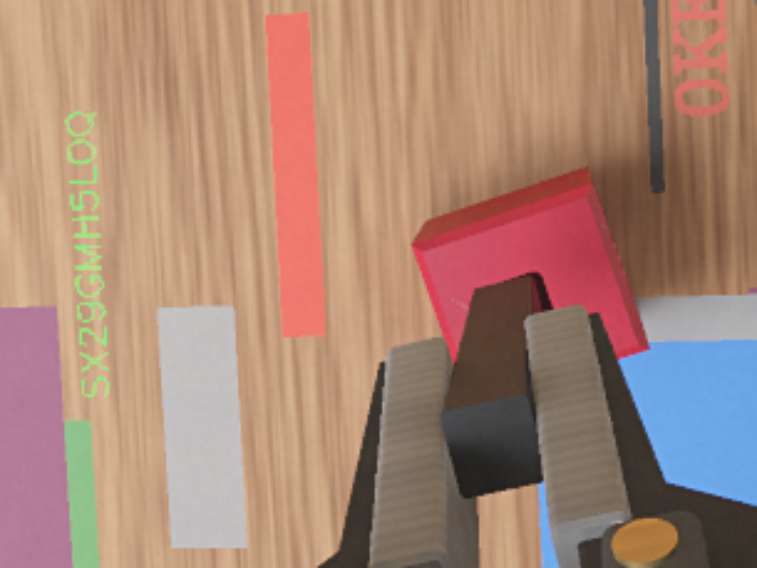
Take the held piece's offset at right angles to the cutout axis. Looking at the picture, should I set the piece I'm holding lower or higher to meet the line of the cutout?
lower
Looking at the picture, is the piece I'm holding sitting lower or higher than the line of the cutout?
higher
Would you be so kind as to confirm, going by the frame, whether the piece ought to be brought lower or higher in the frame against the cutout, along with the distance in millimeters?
Lower, 2.9 mm
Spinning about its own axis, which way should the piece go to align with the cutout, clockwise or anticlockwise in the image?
It should go anticlockwise.
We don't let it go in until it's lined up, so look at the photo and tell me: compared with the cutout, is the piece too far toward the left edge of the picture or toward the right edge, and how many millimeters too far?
Toward the left edge, 1.0 mm
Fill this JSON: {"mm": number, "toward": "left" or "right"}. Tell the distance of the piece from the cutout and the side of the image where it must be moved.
{"mm": 1.0, "toward": "right"}
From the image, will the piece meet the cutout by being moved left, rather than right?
No
